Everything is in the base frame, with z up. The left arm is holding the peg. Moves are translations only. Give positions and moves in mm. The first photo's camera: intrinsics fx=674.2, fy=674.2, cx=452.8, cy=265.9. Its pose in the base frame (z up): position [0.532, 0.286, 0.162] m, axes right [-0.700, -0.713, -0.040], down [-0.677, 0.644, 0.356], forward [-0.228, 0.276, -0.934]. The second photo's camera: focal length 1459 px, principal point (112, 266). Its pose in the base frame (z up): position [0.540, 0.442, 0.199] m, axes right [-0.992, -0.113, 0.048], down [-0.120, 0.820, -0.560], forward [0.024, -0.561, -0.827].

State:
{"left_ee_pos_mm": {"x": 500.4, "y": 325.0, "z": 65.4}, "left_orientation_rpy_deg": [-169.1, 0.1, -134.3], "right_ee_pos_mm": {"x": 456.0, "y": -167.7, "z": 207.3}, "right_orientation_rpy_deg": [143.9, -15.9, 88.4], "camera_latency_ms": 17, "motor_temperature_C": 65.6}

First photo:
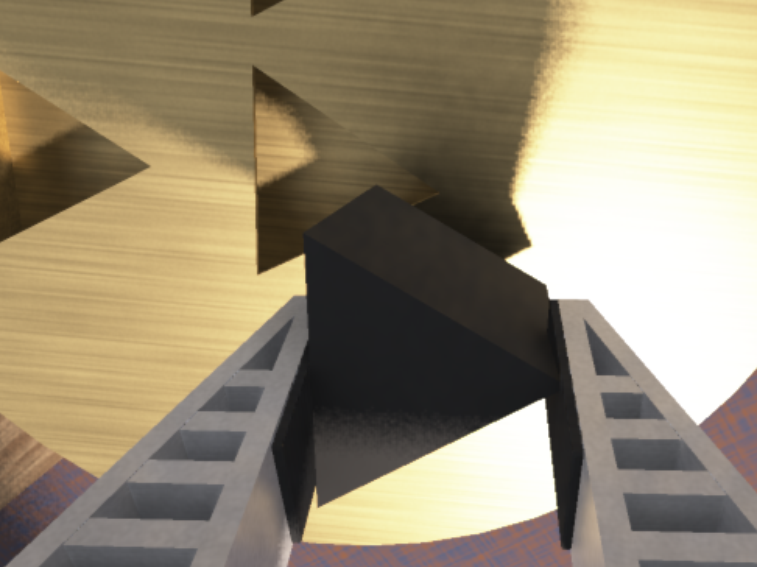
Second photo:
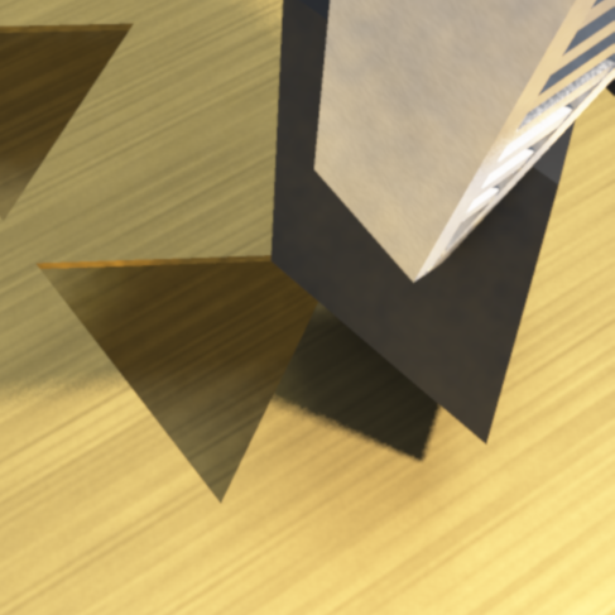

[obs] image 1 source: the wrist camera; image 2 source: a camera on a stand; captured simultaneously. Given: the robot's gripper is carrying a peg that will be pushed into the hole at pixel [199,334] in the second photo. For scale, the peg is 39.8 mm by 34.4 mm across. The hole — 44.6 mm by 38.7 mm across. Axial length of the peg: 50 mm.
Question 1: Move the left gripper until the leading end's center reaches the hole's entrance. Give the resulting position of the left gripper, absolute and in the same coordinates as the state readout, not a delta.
{"x": 531.2, "y": 329.6, "z": 57.3}
